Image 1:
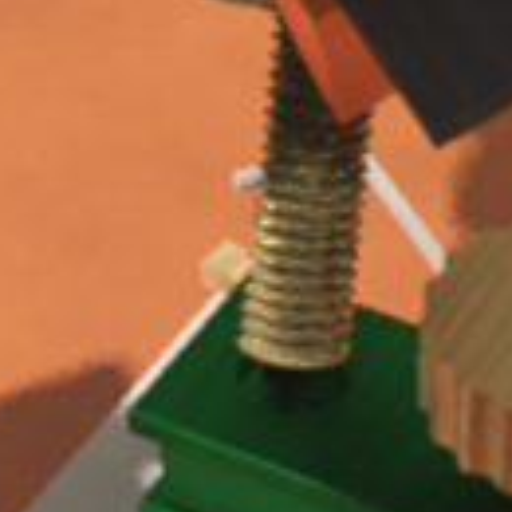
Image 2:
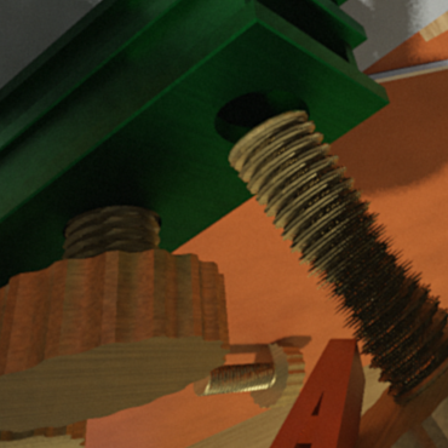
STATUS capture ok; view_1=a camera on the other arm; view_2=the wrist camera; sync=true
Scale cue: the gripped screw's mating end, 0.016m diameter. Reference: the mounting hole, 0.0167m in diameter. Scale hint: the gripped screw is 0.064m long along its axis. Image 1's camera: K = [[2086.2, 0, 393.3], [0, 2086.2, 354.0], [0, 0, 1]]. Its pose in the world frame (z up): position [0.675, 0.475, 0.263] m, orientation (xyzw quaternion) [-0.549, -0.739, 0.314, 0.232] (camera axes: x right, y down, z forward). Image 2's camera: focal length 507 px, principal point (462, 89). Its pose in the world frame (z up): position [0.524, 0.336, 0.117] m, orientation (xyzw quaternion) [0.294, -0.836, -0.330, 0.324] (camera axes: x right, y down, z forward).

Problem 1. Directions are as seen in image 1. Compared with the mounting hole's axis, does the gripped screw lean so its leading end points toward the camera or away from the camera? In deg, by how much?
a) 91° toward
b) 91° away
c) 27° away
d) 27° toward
d
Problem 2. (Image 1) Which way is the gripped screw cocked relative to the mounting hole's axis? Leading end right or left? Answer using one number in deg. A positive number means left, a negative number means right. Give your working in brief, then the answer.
Leading end at (294, 352)
30 mm back along its center line: (315, 144)
If it were straight, that would be at (286, 188)
The difference has a component of 32.3 px right
At about 7.41 px/mm, that's 32.3 / 7.41 = 4.4 mm
Its rear end leans asin(4.4 / 30) = 8° that way, so its leading end points left
Final answer: +8
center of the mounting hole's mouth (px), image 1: (295, 371)
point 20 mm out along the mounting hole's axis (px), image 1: (290, 267)
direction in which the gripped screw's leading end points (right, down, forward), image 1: [-0.11, 0.95, 0.28]
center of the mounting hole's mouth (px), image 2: (263, 119)
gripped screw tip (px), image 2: (267, 135)
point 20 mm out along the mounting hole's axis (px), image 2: (278, 214)
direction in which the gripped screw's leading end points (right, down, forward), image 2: [-0.62, -0.77, 0.16]
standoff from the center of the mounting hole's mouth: 3.6 mm
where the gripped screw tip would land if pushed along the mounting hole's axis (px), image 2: (265, 119)
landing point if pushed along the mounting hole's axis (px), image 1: (295, 370)
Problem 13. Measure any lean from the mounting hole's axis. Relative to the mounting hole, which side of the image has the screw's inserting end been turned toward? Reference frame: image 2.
Left
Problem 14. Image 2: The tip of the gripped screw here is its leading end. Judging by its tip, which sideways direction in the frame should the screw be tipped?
Right
